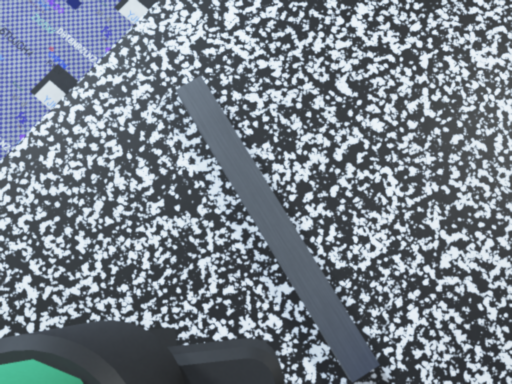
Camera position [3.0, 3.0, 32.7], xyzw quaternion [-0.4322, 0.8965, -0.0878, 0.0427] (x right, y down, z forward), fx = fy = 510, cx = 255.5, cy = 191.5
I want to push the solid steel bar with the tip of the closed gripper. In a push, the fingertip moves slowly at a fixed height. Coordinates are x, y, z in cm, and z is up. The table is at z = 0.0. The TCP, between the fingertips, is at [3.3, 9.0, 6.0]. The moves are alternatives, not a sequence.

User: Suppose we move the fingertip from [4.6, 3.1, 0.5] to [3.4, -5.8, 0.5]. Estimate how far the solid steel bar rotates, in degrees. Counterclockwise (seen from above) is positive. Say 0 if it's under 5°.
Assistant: 37

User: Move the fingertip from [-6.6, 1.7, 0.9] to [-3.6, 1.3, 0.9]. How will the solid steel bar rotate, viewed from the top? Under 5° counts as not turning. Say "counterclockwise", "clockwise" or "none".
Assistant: none

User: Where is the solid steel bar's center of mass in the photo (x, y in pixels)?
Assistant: [272, 221]

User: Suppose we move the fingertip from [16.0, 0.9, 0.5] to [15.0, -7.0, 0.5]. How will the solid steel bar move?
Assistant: It slides, and turns clockwise by about 25° (seen from above).

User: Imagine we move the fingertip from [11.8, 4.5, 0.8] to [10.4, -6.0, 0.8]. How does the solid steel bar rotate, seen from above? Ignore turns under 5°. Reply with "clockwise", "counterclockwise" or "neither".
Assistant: clockwise

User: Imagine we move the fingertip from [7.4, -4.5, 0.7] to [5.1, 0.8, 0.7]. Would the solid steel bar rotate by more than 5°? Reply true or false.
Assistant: false

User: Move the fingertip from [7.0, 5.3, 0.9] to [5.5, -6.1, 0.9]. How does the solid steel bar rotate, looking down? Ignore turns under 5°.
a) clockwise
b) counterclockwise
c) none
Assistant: a
